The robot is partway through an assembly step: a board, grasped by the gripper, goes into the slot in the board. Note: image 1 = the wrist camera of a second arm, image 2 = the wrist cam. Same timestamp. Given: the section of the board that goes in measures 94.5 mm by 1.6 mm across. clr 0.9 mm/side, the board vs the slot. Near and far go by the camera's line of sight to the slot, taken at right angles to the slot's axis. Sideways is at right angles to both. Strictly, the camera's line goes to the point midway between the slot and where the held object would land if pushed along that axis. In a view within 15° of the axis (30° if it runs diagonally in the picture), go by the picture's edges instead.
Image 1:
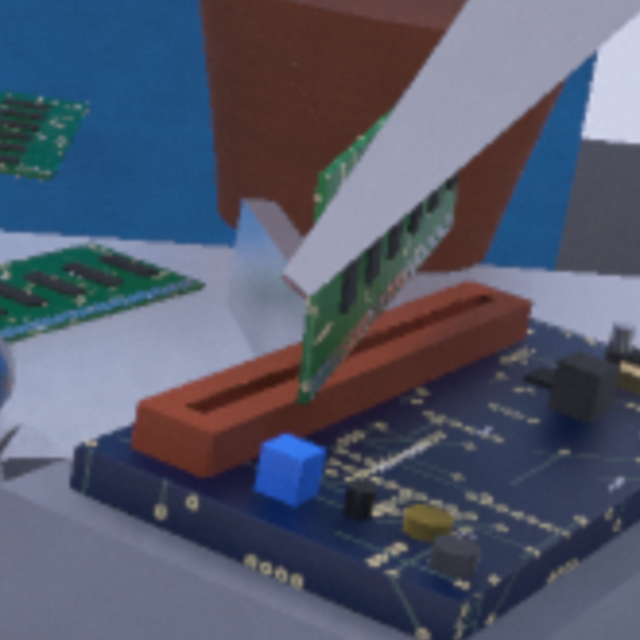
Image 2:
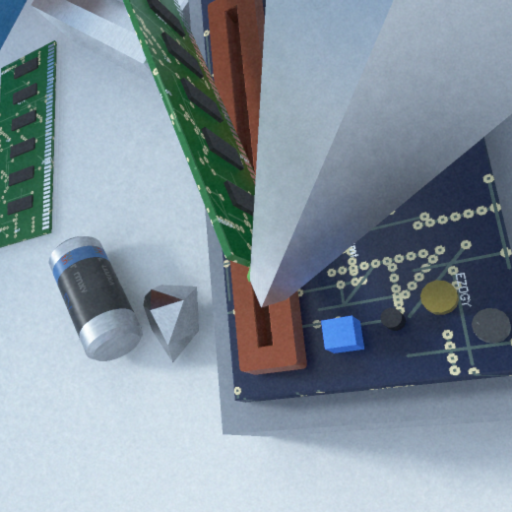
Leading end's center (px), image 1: (384, 304)
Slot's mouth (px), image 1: (359, 345)
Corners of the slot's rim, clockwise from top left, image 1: (187, 404), (479, 293), (495, 298), (206, 412)
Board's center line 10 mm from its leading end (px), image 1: (390, 248)
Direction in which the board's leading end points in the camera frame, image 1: [-0.04, 0.93, 0.38]
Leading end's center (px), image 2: (228, 121)
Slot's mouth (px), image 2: (246, 161)
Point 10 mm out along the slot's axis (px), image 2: (229, 145)
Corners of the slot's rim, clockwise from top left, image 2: (225, 13), (236, 7), (272, 342), (258, 344)
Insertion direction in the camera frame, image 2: [0.56, 0.22, 0.80]
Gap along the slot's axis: 4.7 mm
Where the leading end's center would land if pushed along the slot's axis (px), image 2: (236, 129)
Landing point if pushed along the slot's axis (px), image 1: (379, 330)

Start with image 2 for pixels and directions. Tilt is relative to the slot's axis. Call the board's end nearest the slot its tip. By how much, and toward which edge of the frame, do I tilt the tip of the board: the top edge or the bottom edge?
5° toward the bottom edge

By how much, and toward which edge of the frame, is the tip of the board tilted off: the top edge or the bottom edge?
5° toward the top edge

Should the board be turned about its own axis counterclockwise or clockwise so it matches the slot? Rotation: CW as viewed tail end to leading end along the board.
Clockwise

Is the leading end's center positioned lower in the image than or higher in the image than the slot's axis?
Higher

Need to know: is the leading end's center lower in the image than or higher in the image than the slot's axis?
Higher

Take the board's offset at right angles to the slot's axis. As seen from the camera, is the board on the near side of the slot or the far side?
far

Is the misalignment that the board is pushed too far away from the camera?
Yes
